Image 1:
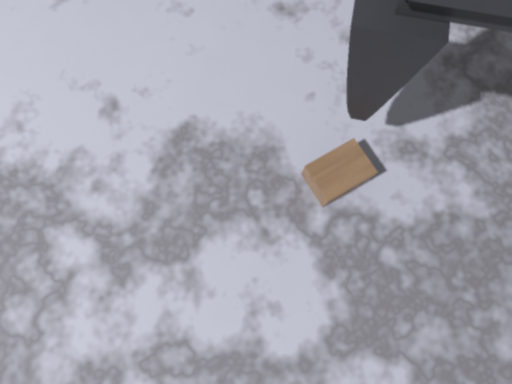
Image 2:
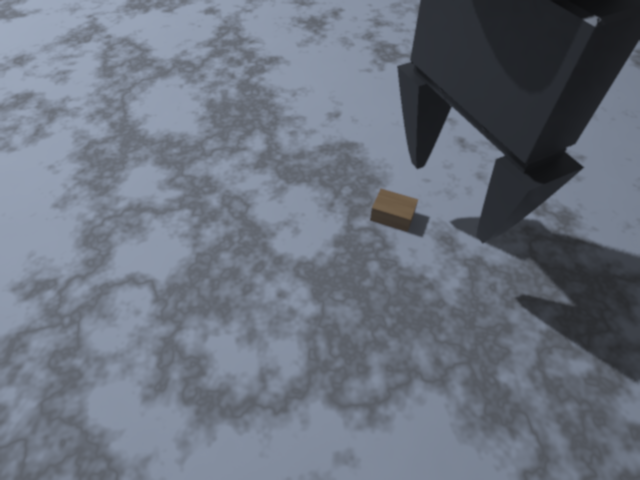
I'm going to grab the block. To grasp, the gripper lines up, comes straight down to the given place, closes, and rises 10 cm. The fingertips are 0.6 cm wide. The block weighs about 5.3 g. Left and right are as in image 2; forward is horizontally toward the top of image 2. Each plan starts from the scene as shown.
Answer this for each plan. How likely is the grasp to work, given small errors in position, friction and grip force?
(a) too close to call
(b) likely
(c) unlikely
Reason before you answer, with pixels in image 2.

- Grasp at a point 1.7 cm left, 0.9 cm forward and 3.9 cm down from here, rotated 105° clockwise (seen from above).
Open fingertips: [367, 233] and [451, 220]
Their height above the table: 0.5 cm
Way in: clear.
The fingers overlap it by 1.0 cm from their tips.
They meet a corner or a slope.
That's too steep for friction to hold.
Answer: c

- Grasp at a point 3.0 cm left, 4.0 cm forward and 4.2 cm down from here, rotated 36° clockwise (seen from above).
Open fingertips: [383, 229] and [390, 169]
Their height above the table: 0.2 cm
Way in: clear.
The fingers overlap it by 1.2 cm from their tips.
Width at the pads: 2.2 cm
Once gripped, the pads press on it head-on.
Weight: about 5.3 g
Center of mass: [393, 210], 0.6 cm horizontally from the middle of where it's gripped
The pads can hold that.
Answer: b

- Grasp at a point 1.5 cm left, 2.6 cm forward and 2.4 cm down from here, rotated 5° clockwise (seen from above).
Open fingertips: [393, 166] and [435, 227]
Their height above the table: 2.0 cm
Way in: clear.
Between the pads: nothing. They close 0.6 cm short of it.
Answer: c

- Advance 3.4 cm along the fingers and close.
Open fingertips: [412, 201] and [464, 266]
Their height above the table: 1.0 cm
Way in: a finger hits the block at [408, 196].
Answer: c

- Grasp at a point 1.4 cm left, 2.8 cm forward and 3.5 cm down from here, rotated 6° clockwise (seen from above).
Open fingertips: [392, 175] and [432, 235]
Their height above the table: 0.9 cm
Way in: clear.
The fingers overlap it by 0.6 cm from their tips.
They meet a corner or a slope.
That's too steep for friction to hold.
Answer: c
